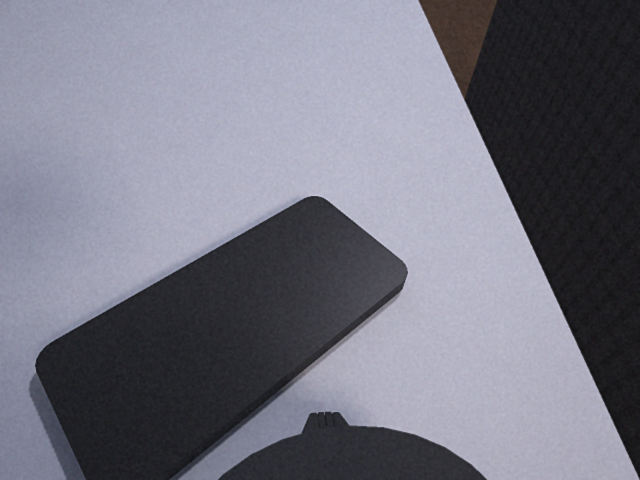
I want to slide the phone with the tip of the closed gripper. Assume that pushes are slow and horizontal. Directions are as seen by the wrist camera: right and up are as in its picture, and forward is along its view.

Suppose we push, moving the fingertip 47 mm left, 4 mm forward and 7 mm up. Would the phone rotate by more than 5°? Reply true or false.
true

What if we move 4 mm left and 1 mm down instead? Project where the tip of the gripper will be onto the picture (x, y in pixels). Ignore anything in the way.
(314, 428)
